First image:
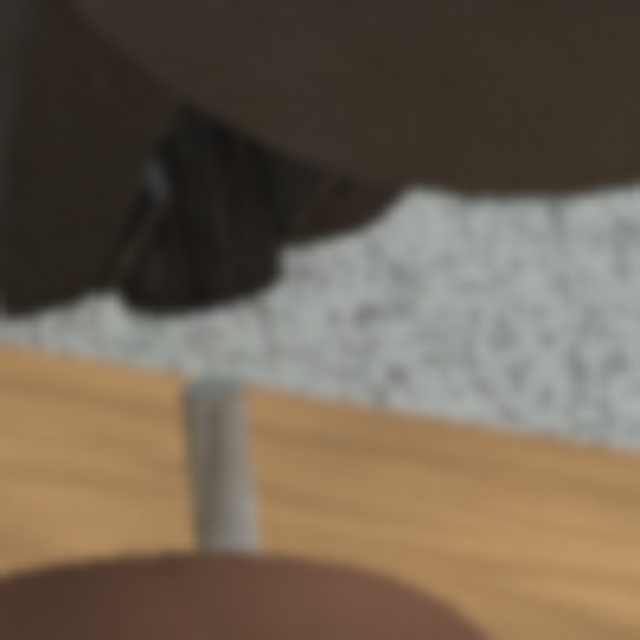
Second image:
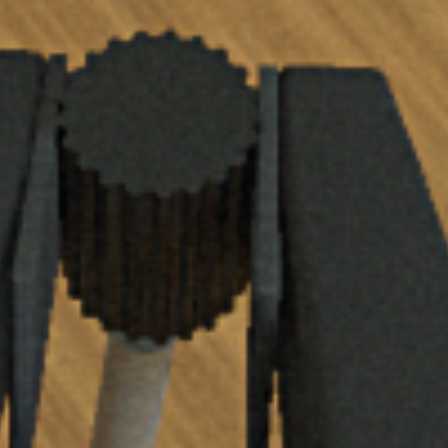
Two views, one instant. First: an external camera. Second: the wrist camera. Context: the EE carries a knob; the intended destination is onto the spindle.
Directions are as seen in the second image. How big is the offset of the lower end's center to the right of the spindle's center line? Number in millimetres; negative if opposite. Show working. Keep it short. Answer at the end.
Lower end at [155, 264], spindle at [144, 322]
Gap along the axis ≈ 9.0 mm
Pushed straight on, it lands at [145, 322]
Its miss has a component of 0.5 px to the right
Scale that way ≈ 12.61 px/mm
Offset = 0.5 / 12.61 = 0.0 mm
Final answer: 0.0
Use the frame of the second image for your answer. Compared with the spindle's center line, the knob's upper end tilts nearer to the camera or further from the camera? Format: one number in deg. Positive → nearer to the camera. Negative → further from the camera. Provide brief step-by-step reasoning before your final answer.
If it were straight, the knob would be seen about 32° from end-on
It's seen about 32° from end-on
Its upper end leans 32 - 32 = 0°
Final answer: 0
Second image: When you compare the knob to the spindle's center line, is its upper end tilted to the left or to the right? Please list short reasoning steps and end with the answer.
Lower end at [155, 264]
10 mm back along its center line: [157, 190]
If it were straight, that would be at [168, 193]
The difference has a component of 11.3 px to the left
At about 13.65 px/mm, that's 11.3 / 13.65 = 0.8 mm
Its upper end leans asin(0.8 / 10) = 5° that way, so its lower end points to the right
Final answer: left
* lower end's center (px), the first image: [202, 288]
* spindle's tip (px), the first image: [211, 388]
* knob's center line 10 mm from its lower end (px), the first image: [182, 177]
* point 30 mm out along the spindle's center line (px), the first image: [179, 50]
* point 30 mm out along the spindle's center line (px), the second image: [183, 109]
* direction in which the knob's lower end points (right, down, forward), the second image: [-0.07, 0.53, 0.84]
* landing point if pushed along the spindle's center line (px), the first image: [212, 387]
